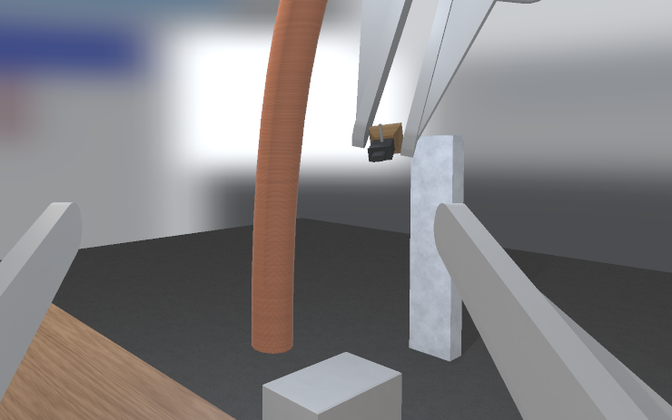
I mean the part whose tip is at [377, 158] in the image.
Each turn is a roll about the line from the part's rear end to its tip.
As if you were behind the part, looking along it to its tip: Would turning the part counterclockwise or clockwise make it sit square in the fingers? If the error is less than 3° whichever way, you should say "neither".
counterclockwise

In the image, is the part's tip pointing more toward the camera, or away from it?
toward
